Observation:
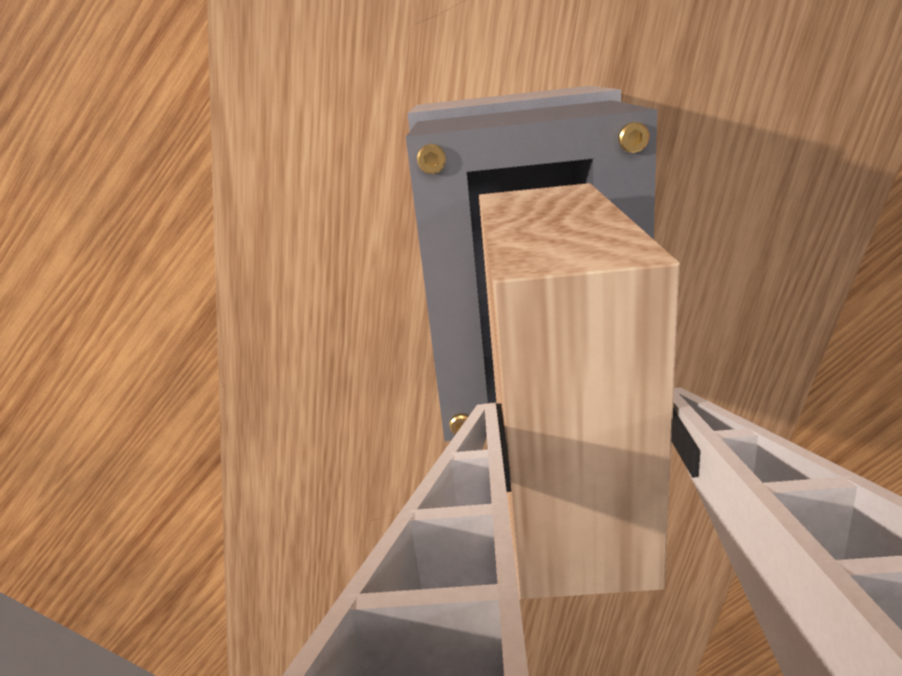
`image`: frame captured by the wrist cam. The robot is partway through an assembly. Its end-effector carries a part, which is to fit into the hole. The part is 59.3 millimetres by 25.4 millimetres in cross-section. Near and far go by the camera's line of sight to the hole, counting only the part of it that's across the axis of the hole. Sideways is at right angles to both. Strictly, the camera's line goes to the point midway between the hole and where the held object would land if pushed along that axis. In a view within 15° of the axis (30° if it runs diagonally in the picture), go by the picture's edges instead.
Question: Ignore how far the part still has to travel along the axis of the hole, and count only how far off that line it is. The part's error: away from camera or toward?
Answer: Away from the camera.
